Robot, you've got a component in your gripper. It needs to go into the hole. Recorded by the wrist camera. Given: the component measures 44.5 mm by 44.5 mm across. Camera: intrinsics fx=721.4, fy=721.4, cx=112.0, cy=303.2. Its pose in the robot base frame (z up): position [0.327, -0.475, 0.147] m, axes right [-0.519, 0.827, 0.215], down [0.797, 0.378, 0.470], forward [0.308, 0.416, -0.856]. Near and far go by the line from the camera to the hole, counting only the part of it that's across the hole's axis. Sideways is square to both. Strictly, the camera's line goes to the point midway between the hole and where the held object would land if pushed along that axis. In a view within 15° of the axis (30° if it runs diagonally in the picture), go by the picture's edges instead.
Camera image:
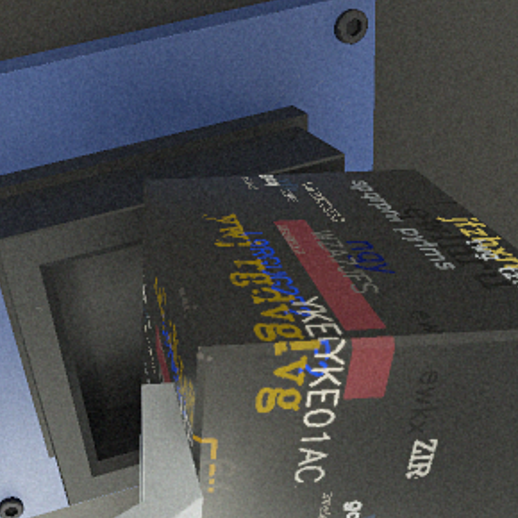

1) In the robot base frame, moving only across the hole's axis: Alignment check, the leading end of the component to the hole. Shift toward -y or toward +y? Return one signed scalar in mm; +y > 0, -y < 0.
-2.6

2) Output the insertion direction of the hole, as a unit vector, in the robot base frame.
[0.00, 0.00, -1.00]
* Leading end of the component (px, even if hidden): (266, 292)
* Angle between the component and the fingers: 0 degrees

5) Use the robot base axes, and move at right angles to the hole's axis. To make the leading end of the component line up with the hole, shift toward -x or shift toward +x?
+x
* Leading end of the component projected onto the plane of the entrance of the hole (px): (256, 280)

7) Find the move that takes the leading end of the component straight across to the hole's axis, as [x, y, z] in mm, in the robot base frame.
[16.8, -2.6, 0.0]
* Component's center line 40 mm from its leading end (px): (347, 443)

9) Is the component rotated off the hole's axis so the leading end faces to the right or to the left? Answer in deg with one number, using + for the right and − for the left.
7
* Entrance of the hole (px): (194, 346)
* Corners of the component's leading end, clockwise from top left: (148, 182), (407, 172), (364, 382), (145, 395)
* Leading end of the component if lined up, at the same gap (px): (202, 360)

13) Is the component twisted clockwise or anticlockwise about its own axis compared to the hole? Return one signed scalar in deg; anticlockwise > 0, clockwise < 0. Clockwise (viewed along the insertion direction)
-9
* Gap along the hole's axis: 4.7 mm

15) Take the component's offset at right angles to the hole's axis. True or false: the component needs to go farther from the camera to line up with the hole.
True
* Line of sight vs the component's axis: 34 degrees

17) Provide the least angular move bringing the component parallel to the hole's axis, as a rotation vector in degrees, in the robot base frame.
[-6, -6, 0]

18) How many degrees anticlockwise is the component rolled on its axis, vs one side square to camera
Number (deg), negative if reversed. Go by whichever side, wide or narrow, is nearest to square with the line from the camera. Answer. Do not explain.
-29
